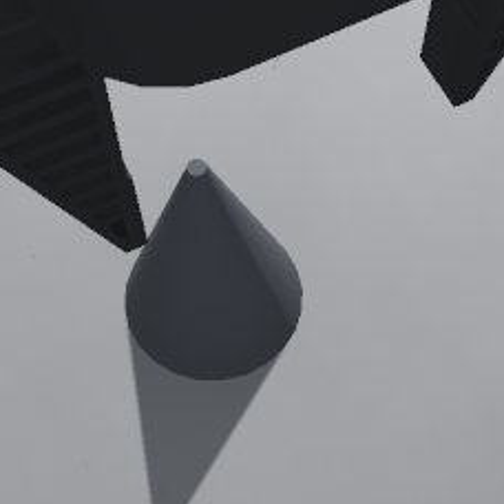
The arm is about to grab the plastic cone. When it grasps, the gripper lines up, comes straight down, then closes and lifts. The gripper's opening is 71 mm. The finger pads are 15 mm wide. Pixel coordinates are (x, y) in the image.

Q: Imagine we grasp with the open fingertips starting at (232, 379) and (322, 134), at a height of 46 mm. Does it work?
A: No
